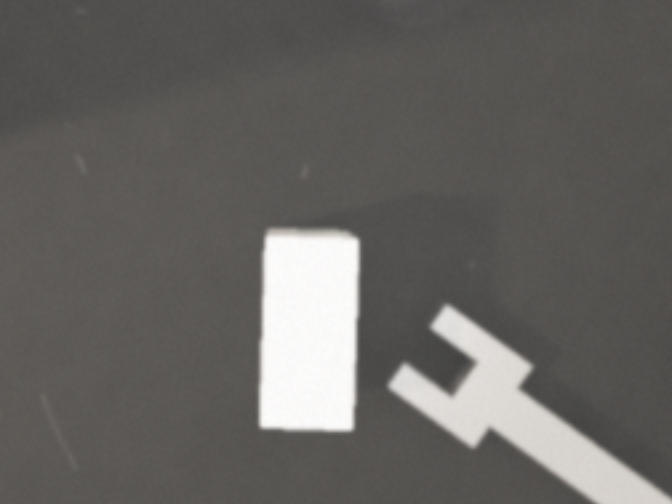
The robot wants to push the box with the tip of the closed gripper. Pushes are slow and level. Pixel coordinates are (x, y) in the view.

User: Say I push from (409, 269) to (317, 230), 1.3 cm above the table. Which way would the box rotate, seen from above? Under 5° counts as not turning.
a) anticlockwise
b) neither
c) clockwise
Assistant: a
